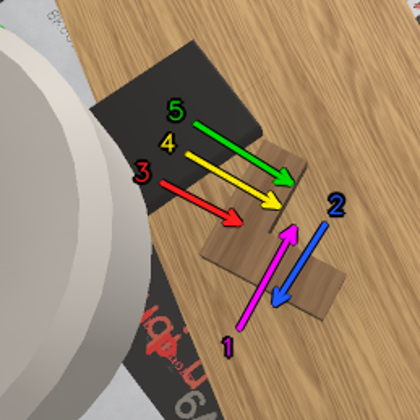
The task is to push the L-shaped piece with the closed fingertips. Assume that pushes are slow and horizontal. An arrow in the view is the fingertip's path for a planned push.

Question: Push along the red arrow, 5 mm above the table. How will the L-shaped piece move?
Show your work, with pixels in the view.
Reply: The push goes from (162, 182) to (239, 223).
In the view, it goes mostly right.
The center of mass is at (270, 236).
The push's line passes through the center of mass.
Pushing right, through the center of mass, slides it with almost no turn.
Answer: It slides along with almost no turn.
